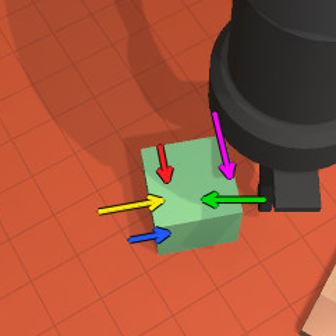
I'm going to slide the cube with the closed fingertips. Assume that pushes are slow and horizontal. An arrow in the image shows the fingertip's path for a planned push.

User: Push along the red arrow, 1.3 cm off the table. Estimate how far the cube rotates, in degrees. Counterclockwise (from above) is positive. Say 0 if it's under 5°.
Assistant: 13

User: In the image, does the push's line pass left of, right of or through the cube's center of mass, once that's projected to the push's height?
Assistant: Left of it

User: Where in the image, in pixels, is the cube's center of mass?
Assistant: (190, 196)

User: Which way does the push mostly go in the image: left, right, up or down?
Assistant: down

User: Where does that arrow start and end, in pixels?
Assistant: From (160, 146) to (166, 180)
